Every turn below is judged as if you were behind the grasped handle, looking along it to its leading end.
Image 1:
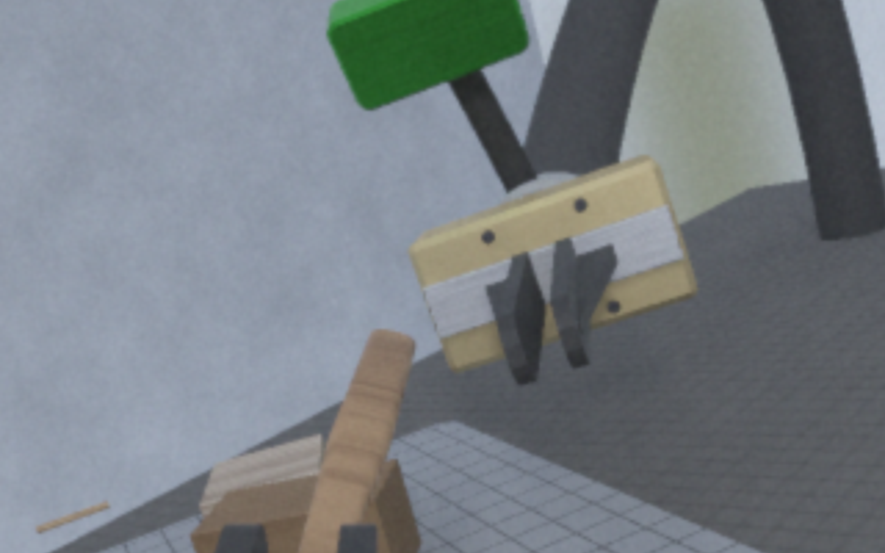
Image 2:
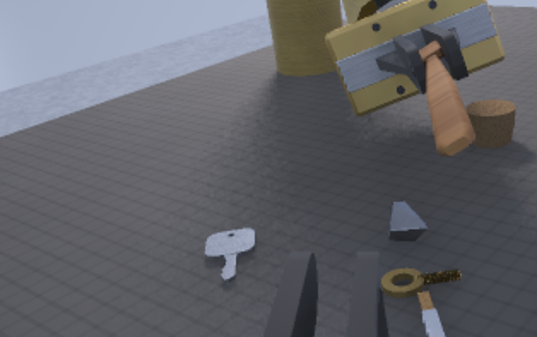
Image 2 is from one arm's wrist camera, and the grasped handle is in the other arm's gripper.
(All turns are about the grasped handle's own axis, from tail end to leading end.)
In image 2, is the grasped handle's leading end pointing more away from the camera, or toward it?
toward
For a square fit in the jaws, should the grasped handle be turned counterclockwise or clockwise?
counterclockwise
